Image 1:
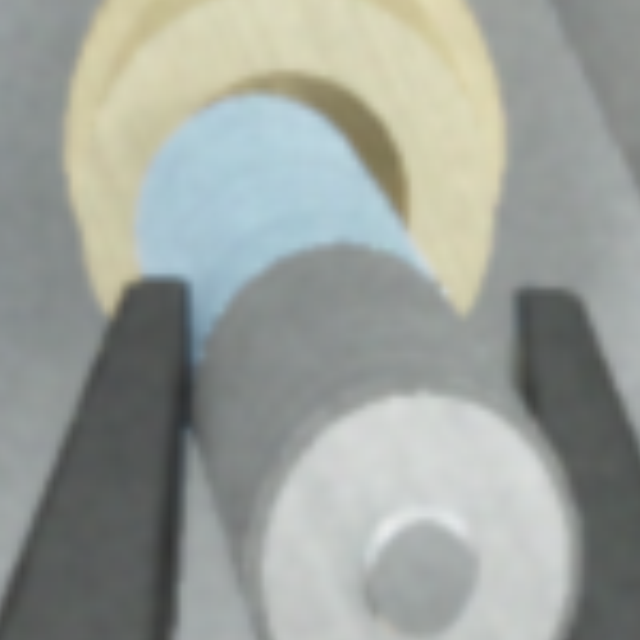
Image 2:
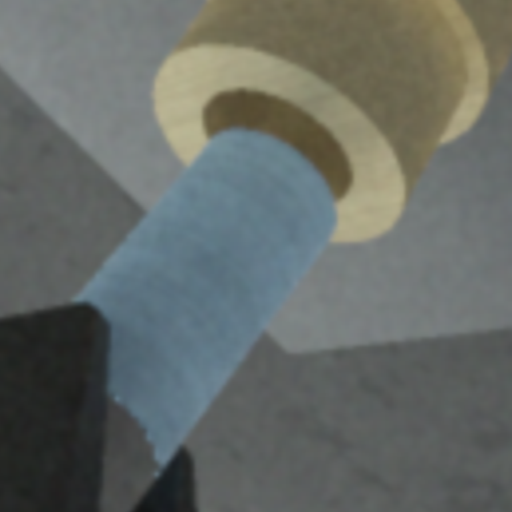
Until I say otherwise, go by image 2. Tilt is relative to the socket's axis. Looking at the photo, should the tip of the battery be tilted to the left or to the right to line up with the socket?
To the left.

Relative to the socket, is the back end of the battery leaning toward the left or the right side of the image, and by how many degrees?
Toward the left side, 6 degrees

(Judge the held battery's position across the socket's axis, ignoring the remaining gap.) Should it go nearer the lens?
Yes

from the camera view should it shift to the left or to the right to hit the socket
to the left

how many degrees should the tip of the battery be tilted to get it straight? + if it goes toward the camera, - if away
+6°
